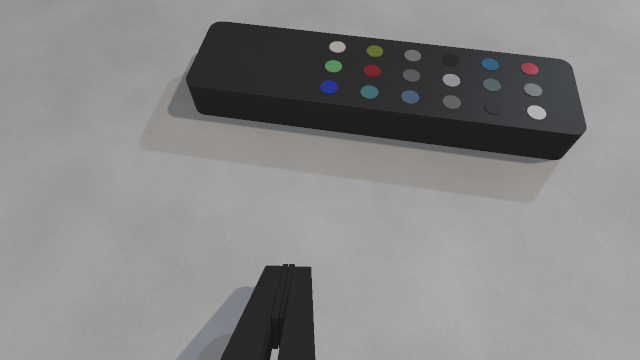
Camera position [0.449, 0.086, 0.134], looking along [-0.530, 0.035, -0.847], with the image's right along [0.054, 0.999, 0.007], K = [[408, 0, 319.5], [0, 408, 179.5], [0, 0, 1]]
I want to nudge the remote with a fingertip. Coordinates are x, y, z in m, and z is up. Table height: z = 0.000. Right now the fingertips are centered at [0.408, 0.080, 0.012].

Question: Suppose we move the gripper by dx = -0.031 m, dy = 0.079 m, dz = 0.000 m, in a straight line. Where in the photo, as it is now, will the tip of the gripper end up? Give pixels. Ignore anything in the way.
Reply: [511, 181]

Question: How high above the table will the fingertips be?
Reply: 0.012 m

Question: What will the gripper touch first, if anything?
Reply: Nothing

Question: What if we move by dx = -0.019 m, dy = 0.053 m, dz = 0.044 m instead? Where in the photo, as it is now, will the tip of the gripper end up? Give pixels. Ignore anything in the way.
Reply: [494, 133]
